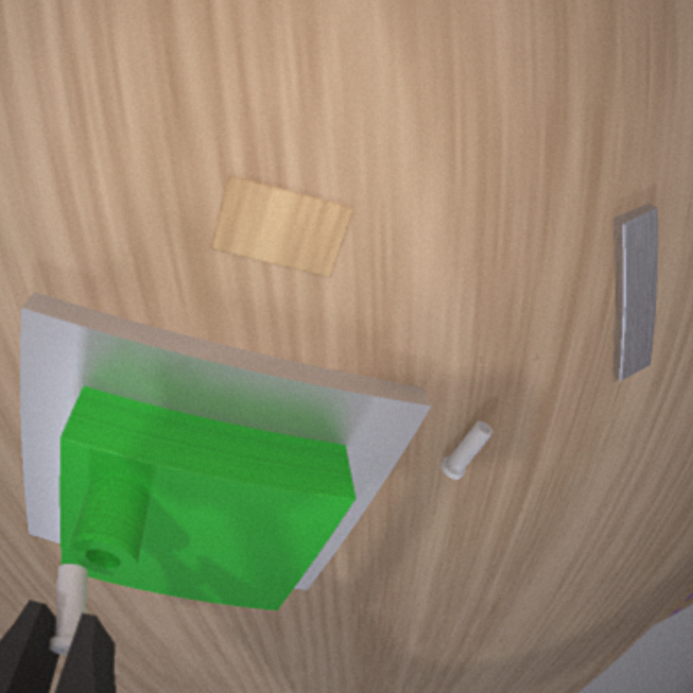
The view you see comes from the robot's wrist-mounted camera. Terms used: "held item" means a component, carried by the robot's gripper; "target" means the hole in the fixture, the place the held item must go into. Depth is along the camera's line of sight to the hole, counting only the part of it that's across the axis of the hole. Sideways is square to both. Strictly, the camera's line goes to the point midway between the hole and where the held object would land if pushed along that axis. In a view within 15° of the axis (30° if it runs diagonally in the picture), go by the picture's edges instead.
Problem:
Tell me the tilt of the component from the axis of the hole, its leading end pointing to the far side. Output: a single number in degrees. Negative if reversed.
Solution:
-1.8
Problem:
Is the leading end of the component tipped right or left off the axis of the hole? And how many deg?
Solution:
left, 11.0 degrees
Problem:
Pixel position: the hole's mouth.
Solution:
(102,558)
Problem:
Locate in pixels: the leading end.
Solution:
(72,570)
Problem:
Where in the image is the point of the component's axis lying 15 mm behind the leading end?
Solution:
(71,626)
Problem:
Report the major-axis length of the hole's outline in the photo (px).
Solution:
37 px
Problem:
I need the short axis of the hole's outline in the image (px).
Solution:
16 px
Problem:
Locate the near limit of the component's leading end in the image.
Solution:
(73,564)
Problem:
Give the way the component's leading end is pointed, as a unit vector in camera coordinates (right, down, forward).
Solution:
[-0.21, -0.47, 0.86]
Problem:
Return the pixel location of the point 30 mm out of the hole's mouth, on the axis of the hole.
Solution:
(79,667)
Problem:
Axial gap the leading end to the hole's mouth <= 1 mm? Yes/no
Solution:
no
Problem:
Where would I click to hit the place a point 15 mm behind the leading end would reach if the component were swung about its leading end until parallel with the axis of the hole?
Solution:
(58,622)
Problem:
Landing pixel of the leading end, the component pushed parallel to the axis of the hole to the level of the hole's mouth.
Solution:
(77,554)
